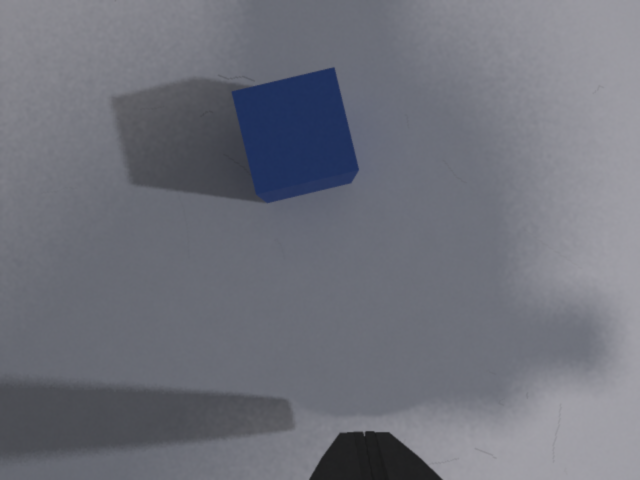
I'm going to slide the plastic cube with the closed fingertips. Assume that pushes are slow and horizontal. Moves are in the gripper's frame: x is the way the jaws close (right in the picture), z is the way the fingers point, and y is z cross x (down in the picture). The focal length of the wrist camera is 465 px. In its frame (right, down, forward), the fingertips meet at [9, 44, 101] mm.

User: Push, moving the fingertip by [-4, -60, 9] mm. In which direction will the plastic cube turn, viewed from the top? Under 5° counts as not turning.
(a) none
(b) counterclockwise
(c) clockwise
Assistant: b

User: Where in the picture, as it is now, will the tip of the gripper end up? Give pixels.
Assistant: [343, 164]

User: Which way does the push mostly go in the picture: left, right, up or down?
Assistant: up
